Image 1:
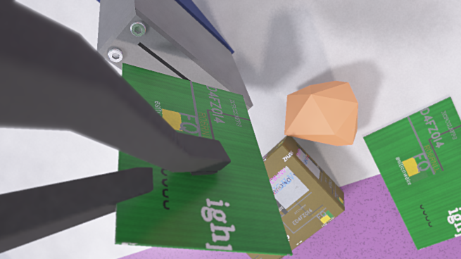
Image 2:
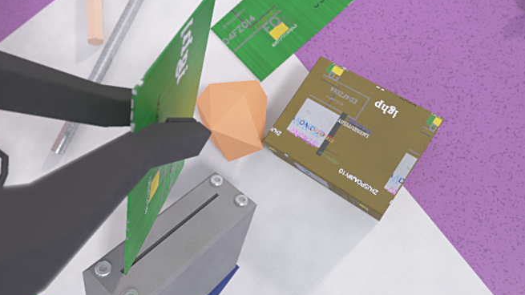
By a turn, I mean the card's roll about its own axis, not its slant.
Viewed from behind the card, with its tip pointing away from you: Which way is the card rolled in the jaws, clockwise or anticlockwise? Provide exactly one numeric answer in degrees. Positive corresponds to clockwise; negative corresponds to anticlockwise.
-24
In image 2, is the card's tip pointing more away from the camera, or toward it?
away
